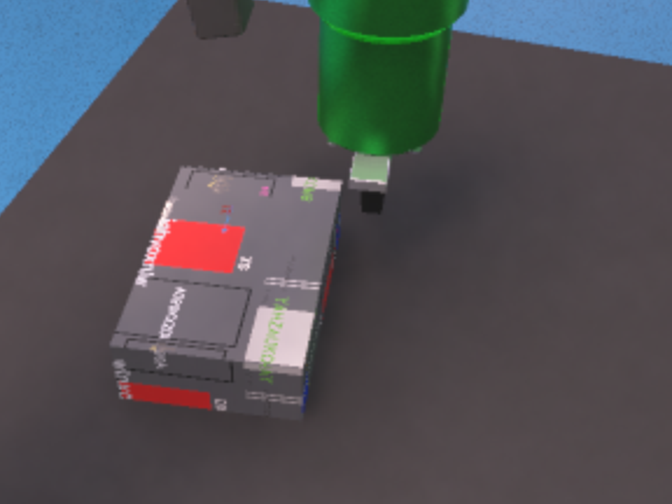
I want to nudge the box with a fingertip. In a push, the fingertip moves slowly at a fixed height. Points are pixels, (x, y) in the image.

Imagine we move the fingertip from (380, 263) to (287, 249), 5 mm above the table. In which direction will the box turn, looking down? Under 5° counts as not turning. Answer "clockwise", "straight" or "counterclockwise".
counterclockwise
